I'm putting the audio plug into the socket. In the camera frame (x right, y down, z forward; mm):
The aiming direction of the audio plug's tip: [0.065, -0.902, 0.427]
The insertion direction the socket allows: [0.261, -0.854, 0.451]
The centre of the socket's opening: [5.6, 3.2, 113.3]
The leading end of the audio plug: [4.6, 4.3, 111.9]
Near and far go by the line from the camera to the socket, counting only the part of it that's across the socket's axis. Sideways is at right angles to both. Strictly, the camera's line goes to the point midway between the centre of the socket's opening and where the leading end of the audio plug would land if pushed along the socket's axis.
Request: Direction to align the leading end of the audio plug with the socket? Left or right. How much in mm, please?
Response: 0.6 mm right

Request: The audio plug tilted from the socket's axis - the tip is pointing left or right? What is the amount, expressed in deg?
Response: 12 degrees left

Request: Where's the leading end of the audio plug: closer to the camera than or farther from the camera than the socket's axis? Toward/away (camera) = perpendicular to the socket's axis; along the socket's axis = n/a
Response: Closer

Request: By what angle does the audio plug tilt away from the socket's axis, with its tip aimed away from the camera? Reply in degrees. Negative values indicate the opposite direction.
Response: -2
